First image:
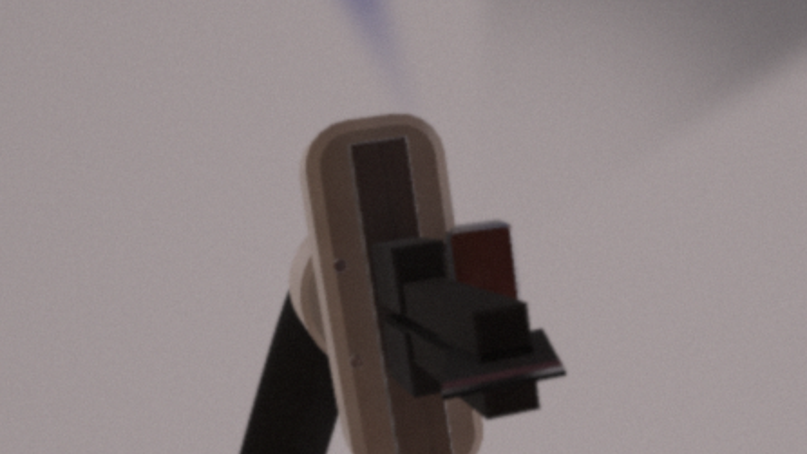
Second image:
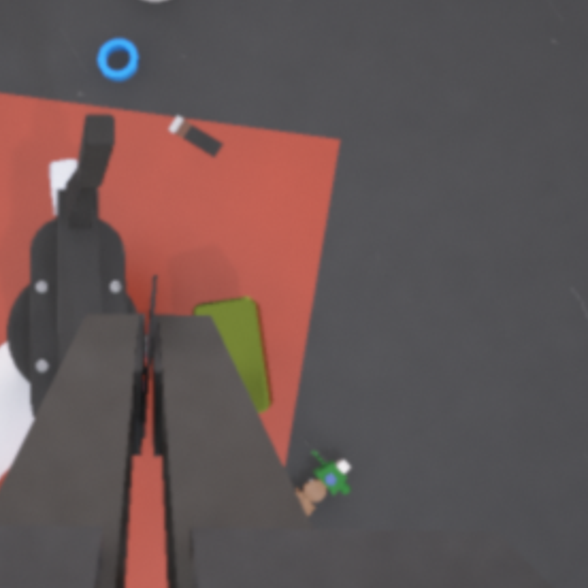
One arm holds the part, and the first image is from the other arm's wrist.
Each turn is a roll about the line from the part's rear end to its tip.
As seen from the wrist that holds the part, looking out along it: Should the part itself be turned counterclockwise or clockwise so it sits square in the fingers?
Counterclockwise

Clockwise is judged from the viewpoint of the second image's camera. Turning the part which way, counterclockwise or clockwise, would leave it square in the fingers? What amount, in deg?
4 degrees counterclockwise

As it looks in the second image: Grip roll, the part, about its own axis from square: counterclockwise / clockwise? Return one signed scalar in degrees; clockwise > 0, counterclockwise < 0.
4
